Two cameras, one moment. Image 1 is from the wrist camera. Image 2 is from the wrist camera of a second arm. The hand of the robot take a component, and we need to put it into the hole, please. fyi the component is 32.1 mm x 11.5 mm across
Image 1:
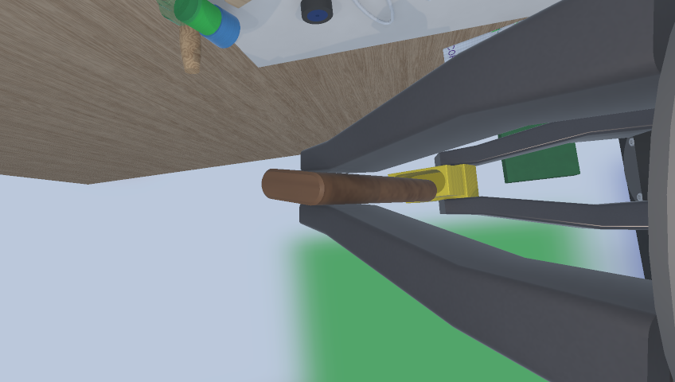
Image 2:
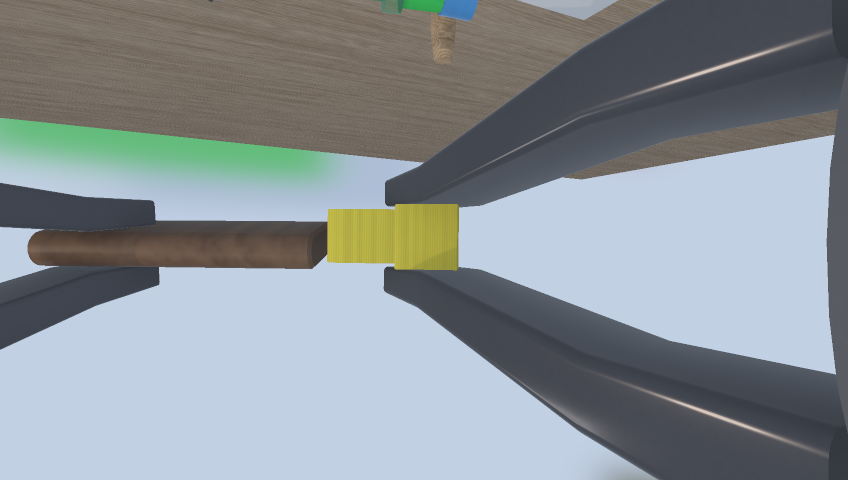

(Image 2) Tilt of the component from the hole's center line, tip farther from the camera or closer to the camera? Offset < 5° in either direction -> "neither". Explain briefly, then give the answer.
Tip at (323, 243)
50 mm back along its center line: (179, 242)
If it were straight, that would be at (181, 241)
The difference has a component of 2.2 px closer to the camera
At about 1.68 px/mm, that's 2.2 / 1.68 = 1.3 mm
Its back end leans asin(1.3 / 50) = 1° that way, so its tip points farther from the camera
=> neither
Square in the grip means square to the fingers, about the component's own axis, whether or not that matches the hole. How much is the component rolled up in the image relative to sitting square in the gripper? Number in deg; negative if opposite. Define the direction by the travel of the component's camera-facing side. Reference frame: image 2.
-4
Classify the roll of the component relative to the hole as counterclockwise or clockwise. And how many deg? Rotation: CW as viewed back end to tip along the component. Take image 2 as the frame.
clockwise, 12°
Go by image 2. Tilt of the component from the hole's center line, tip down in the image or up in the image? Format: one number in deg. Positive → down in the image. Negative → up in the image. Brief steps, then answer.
Tip at (323, 243)
50 mm back along its center line: (179, 242)
If it were straight, that would be at (181, 241)
The difference has a component of 0.5 px down in the image
At about 2.91 px/mm, that's 0.5 / 2.91 = 0.2 mm
Its back end leans asin(0.2 / 50) = 0° that way
=> 0
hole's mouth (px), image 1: (416, 183)
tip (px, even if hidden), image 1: (409, 188)
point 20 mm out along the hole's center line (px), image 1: (397, 183)
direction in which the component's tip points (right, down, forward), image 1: [0.63, 0.02, 0.77]
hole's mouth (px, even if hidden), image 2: (341, 235)
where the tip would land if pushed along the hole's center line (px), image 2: (342, 243)
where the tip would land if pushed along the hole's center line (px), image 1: (415, 188)
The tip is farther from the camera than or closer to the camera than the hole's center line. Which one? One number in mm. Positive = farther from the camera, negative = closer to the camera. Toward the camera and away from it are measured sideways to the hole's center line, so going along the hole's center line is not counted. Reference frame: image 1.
0.4
